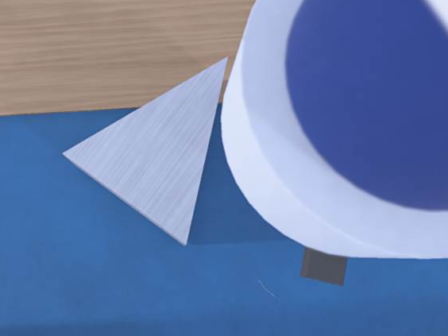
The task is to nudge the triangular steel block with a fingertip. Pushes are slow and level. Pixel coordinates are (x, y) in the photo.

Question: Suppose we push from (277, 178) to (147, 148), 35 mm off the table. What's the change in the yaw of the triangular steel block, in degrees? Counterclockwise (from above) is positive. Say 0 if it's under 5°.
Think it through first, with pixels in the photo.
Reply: In the photo, it goes mostly left.
The center of mass is at (160, 156). Projected to the push's height, it's at (159, 151).
The push's line passes through the center of mass.
Pushing left, through the center of mass, slides it with almost no turn.
Answer: 0
